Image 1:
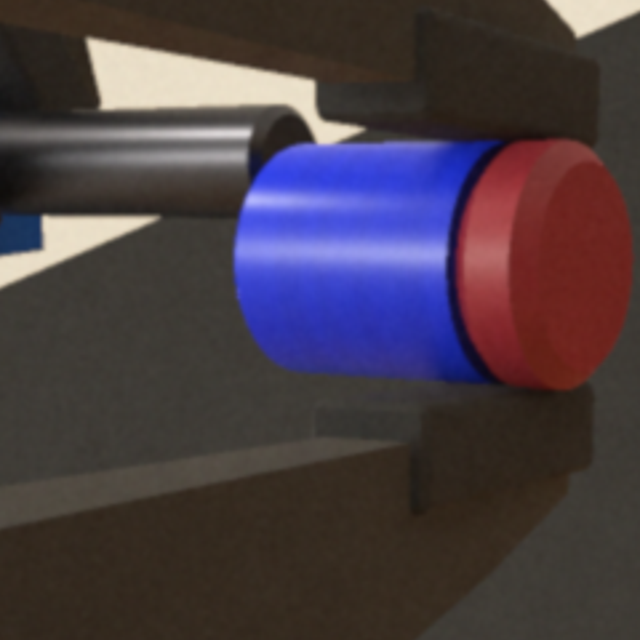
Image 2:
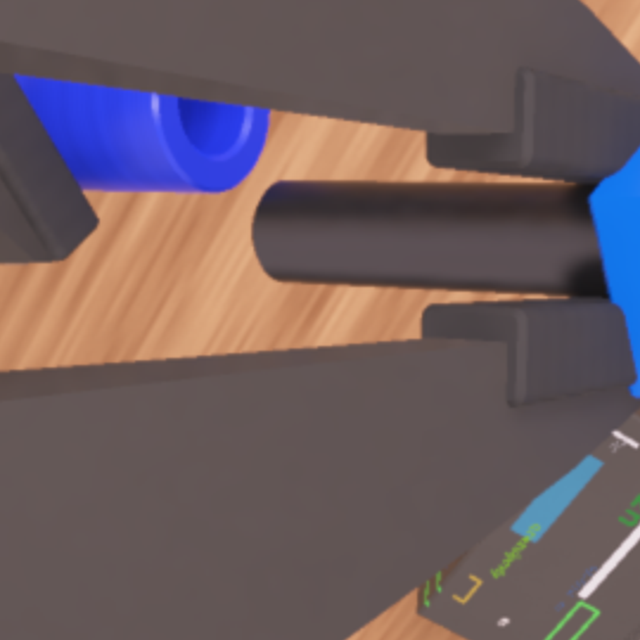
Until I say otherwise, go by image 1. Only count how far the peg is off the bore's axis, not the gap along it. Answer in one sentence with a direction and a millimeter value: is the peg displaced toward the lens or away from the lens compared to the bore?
It is displaced 9.3 mm away from the lens.
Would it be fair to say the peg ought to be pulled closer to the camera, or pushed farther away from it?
pulled
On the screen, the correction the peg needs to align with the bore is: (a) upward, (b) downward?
(b) downward
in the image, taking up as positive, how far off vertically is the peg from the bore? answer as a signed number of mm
+7.6 mm
